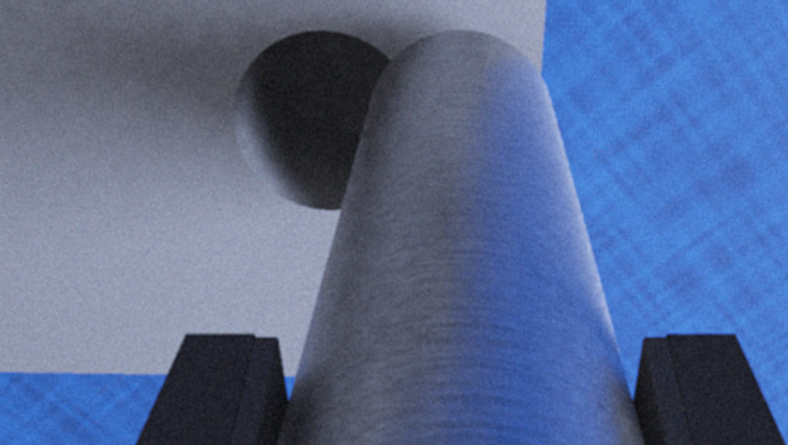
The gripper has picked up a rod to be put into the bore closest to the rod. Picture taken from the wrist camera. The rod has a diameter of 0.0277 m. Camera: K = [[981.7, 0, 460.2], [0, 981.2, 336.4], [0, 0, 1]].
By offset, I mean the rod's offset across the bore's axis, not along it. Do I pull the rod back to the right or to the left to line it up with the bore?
left
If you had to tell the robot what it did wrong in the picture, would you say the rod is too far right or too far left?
I'd say it's too far right.
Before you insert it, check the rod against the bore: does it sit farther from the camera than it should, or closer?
Closer
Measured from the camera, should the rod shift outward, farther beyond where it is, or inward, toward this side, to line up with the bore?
Outward
